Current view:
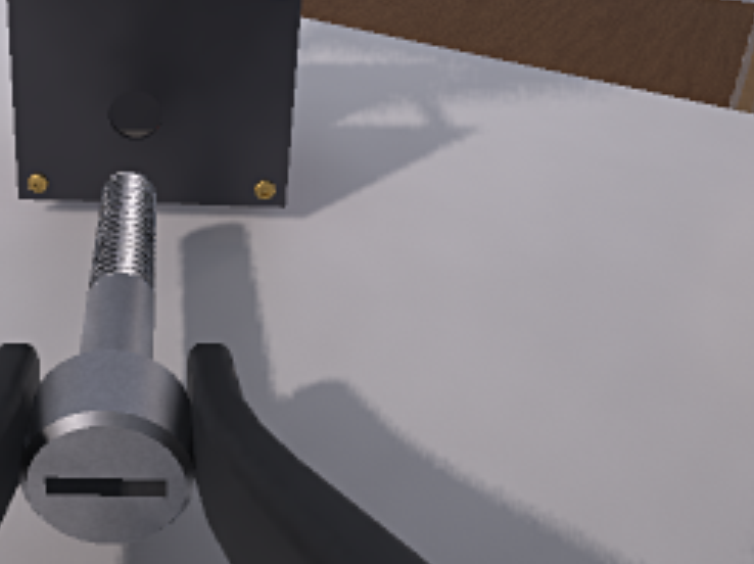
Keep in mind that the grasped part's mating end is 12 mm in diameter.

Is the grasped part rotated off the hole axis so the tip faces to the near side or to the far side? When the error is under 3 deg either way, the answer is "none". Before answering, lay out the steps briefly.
Tip at (129, 193)
50 mm back along its center line: (116, 360)
If it were straight, that would be at (107, 358)
The difference has a component of 1.2 px to the far side
At about 5.17 px/mm, that's 1.2 / 5.17 = 0.2 mm
Its back end leans asin(0.2 / 50) = 0° that way
So: none
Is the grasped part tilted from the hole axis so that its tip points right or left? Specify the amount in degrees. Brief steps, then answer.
Tip at (129, 193)
50 mm back along its center line: (116, 360)
If it were straight, that would be at (107, 358)
The difference has a component of 9.3 px right
At about 6.44 px/mm, that's 9.3 / 6.44 = 1.4 mm
Its back end leans asin(1.4 / 50) = 2° that way, so its tip points left
So: Left, 2 deg
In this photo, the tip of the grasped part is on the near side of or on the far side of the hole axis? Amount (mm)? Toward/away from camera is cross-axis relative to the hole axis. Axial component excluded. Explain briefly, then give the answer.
Tip at (129, 193), hole at (135, 115)
Gap along the axis ≈ 19.7 mm
Pushed straight in, it lands at (134, 152)
Its miss has a component of 36.3 px to the far side
Scale that way ≈ 3.77 px/mm
Offset = 36.3 / 3.77 = 9.6 mm
So: Far side, 9.6 mm
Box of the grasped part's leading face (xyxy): [102, 170, 155, 216]
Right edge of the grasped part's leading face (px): (155, 196)
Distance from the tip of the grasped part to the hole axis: 9.7 mm
